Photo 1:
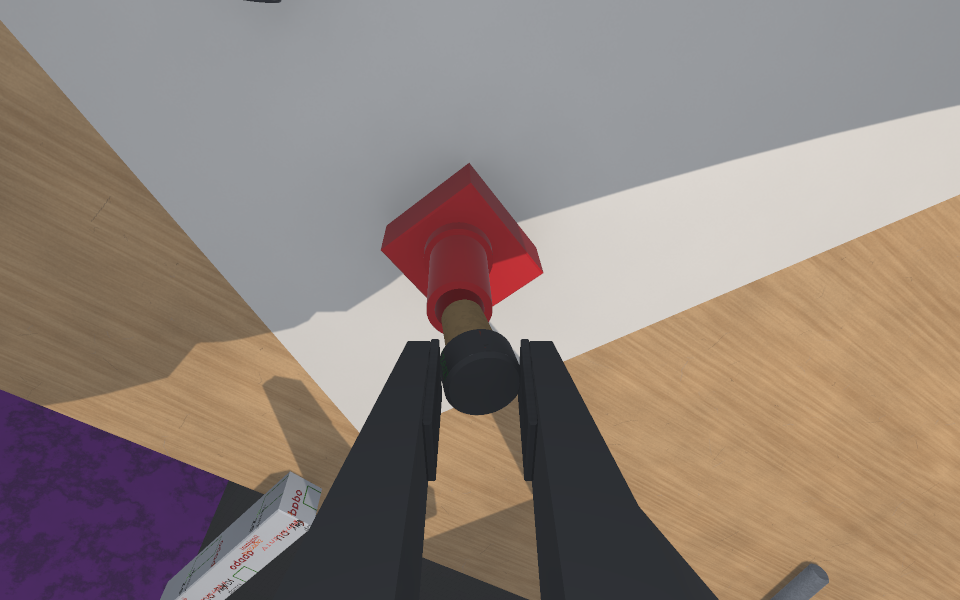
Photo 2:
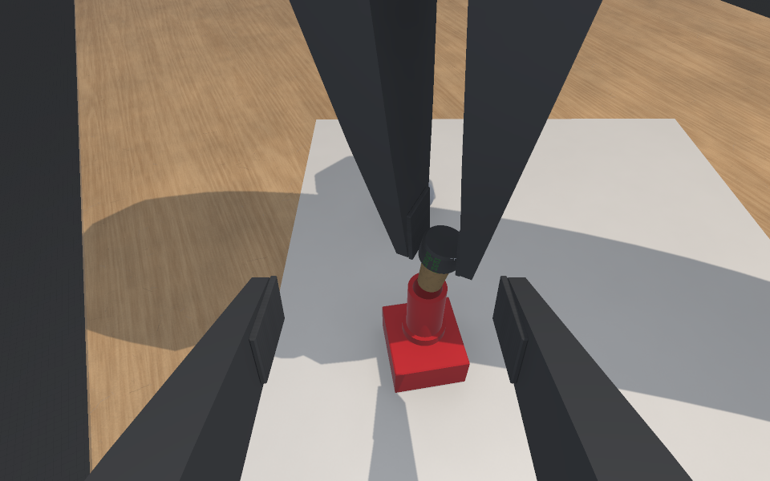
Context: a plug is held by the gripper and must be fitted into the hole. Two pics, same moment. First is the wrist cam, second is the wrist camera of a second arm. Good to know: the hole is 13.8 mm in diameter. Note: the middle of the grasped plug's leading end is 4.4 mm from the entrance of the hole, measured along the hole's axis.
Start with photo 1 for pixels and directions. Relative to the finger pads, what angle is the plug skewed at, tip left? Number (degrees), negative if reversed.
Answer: 11

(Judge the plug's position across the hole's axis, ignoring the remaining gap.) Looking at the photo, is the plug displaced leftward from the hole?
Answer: No

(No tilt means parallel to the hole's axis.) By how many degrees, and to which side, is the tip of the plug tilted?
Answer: 9° to the left

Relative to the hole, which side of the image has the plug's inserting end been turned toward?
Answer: Left

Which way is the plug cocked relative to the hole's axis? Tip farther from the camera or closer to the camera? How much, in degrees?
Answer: 0°

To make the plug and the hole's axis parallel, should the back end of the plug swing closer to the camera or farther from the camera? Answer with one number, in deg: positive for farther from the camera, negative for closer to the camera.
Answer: 0
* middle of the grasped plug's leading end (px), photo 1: (462, 317)
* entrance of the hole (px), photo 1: (459, 310)
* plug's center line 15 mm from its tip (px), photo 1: (472, 349)
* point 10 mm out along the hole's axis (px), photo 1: (460, 330)
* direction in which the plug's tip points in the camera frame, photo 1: [-0.20, -0.50, 0.84]
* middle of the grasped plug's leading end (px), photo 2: (429, 281)
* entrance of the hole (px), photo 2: (427, 287)
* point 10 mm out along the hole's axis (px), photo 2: (429, 273)
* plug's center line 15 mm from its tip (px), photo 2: (437, 262)
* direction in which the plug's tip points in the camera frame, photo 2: [-0.13, 0.61, 0.78]
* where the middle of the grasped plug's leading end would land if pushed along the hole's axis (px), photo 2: (429, 287)
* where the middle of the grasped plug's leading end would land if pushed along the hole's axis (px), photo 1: (462, 309)
